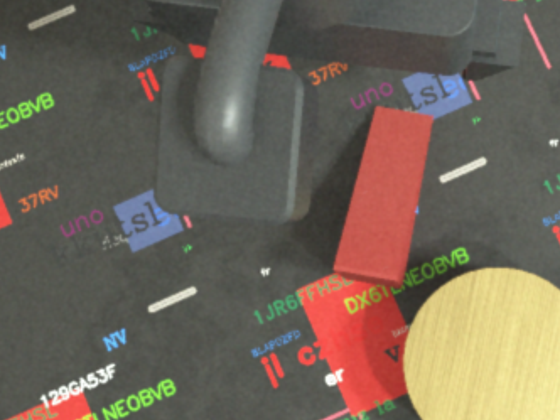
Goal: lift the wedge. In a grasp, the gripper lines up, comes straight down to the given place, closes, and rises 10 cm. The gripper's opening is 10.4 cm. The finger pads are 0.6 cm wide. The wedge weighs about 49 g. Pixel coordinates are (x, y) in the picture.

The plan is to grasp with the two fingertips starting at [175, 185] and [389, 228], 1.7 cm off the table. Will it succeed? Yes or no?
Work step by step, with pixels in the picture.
Way in: a finger hits the wedge at [388, 229].
Answer: No
